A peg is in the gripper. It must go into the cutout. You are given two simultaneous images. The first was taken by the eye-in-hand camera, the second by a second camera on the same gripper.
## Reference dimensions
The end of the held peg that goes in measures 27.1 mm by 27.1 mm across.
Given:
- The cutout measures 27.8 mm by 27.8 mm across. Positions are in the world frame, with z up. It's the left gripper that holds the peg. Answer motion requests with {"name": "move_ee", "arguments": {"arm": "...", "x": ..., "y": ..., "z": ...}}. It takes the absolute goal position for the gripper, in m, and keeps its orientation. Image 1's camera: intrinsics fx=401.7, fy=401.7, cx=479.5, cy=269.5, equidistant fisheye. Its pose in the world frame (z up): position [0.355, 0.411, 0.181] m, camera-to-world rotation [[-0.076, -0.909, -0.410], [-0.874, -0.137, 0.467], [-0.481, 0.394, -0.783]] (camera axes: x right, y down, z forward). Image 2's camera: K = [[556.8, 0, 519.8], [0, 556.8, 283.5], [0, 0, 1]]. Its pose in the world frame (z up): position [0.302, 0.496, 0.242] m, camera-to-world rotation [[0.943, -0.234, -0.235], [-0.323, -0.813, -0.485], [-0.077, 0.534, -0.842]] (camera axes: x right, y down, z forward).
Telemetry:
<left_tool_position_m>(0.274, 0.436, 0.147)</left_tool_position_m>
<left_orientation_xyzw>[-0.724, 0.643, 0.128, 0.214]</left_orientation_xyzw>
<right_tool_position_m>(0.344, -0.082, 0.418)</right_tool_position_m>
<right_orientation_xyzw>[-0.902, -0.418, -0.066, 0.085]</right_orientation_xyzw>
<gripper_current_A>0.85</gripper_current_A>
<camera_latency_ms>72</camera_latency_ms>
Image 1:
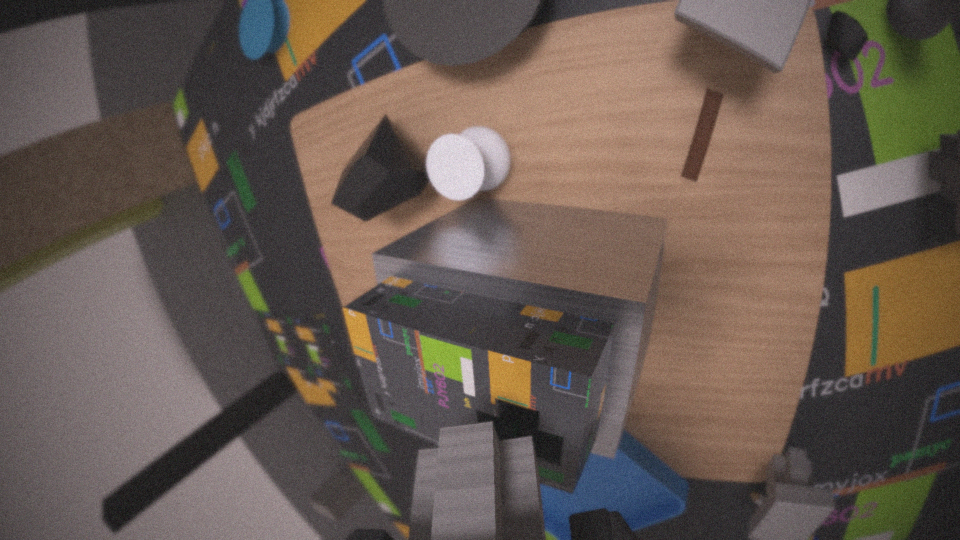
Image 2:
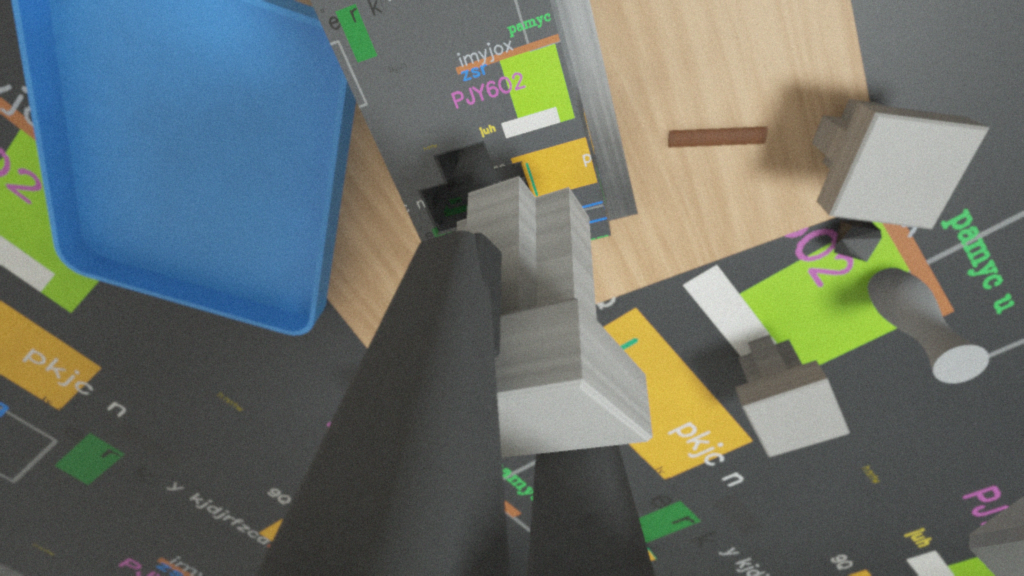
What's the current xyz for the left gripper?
(0.274, 0.436, 0.147)
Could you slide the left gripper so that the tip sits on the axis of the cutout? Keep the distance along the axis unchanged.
{"name": "move_ee", "arguments": {"arm": "left", "x": 0.260, "y": 0.436, "z": 0.147}}
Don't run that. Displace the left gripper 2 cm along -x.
{"name": "move_ee", "arguments": {"arm": "left", "x": 0.254, "y": 0.436, "z": 0.147}}
